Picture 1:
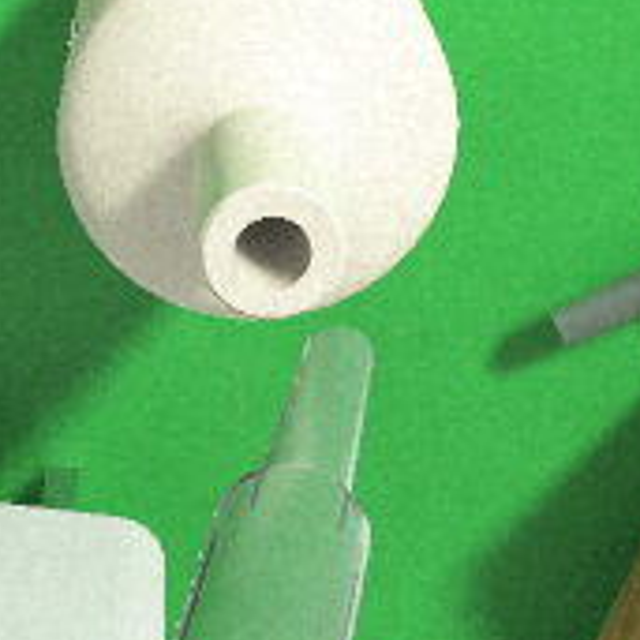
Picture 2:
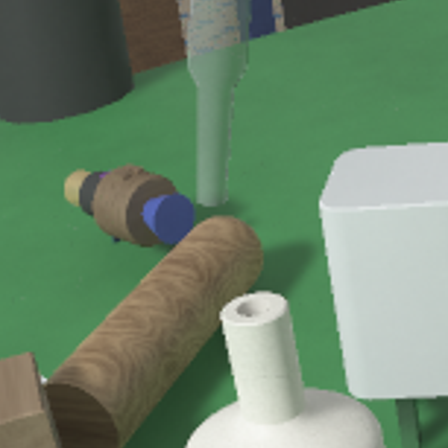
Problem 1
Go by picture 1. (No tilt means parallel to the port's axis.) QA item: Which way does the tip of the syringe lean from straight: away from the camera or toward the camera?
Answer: The tip leans 2° toward the camera.
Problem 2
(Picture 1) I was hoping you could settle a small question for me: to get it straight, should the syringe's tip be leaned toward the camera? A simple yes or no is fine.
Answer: No
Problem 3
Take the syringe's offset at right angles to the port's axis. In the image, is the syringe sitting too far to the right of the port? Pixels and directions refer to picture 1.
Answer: Yes
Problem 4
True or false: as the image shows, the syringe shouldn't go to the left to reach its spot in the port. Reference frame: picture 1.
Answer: False
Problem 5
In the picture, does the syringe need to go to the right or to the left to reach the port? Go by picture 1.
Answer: It needs to go to the left.
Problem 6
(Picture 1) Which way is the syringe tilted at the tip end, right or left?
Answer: Right
